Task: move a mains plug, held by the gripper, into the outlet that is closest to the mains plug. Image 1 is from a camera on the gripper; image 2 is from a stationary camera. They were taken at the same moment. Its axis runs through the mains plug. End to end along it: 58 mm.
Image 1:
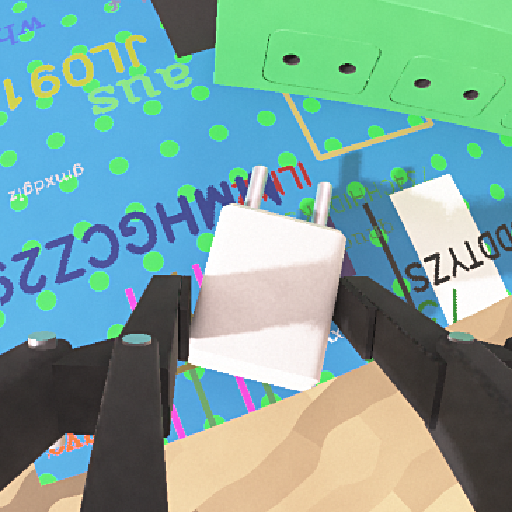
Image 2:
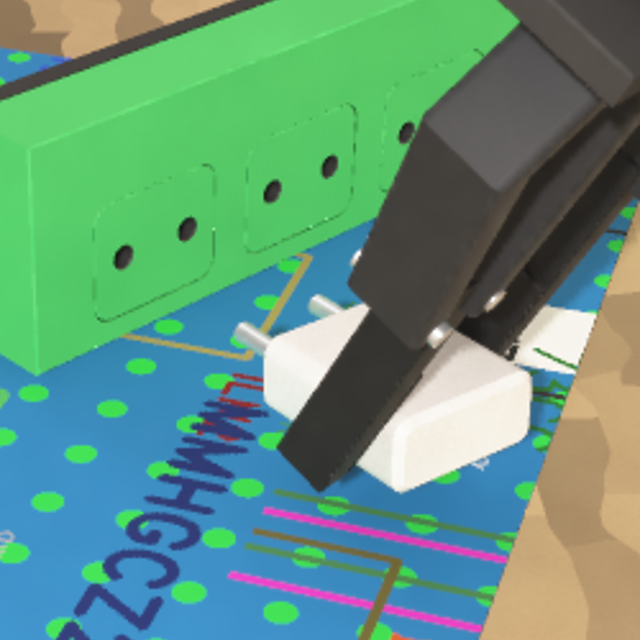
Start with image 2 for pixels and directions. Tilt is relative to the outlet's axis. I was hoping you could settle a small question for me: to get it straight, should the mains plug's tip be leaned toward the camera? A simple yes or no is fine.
Yes

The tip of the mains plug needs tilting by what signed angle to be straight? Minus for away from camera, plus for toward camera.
+7°

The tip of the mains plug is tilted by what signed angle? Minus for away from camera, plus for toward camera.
-7°

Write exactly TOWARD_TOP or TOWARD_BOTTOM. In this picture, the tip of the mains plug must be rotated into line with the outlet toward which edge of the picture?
TOWARD_BOTTOM

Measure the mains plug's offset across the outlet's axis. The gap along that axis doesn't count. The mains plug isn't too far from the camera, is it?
No, it isn't.

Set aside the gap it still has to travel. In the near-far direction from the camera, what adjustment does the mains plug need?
Move it farther from the camera.
